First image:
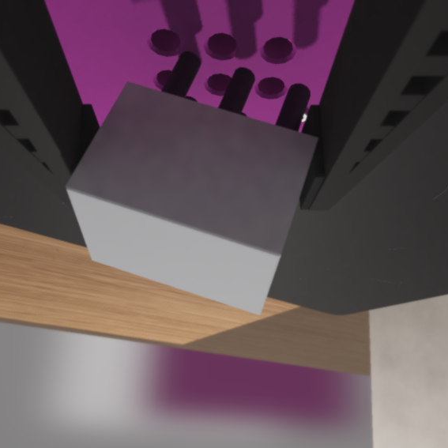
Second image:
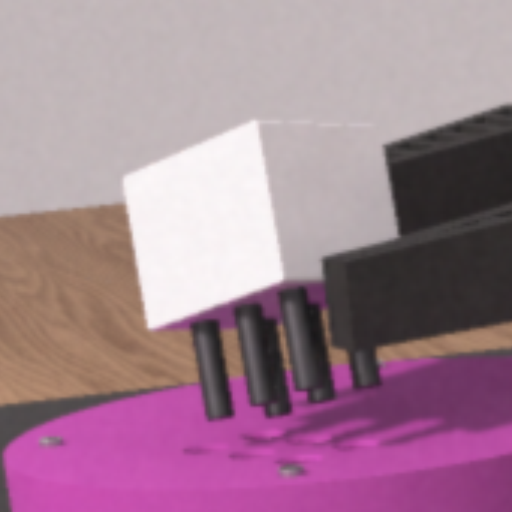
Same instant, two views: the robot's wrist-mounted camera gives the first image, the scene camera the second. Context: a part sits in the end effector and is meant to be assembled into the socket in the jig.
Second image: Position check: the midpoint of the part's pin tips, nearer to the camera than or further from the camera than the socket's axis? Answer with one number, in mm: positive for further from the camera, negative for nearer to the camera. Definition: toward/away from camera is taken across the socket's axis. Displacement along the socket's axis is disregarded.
-4.0
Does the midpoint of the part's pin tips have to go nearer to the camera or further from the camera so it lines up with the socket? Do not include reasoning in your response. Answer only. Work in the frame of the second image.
further
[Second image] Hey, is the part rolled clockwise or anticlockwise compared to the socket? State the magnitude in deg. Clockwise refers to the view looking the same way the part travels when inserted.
0°
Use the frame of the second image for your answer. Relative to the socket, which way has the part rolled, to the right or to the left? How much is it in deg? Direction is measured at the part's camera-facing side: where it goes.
0°
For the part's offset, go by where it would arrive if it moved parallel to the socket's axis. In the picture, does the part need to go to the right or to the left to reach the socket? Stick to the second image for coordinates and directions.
It needs to go to the left.
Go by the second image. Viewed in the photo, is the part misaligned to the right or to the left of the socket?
Right
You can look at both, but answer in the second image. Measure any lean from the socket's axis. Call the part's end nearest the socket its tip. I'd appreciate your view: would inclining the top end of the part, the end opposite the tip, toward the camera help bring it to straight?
Yes
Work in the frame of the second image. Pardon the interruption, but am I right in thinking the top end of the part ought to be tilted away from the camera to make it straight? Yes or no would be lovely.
No
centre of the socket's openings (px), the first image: [221, 67]
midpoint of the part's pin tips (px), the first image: [241, 98]
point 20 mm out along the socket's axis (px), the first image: [215, 144]
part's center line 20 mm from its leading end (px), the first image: [212, 166]
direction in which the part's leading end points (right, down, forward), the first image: [0.31, -0.85, 0.43]
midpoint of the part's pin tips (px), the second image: [293, 402]
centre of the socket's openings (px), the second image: [280, 446]
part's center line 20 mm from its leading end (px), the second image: [273, 284]
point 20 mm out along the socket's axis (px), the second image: [265, 329]
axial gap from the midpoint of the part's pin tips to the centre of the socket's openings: 7.9 mm
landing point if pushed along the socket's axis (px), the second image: [299, 449]
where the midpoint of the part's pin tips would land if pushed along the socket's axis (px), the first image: [243, 69]
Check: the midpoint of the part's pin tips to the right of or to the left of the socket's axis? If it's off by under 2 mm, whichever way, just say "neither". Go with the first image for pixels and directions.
right
